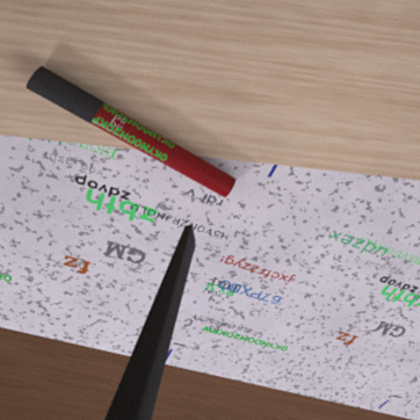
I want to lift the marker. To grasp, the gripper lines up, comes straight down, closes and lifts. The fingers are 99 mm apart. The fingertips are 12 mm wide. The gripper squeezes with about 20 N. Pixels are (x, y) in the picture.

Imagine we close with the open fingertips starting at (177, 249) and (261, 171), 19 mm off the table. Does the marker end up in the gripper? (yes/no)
no
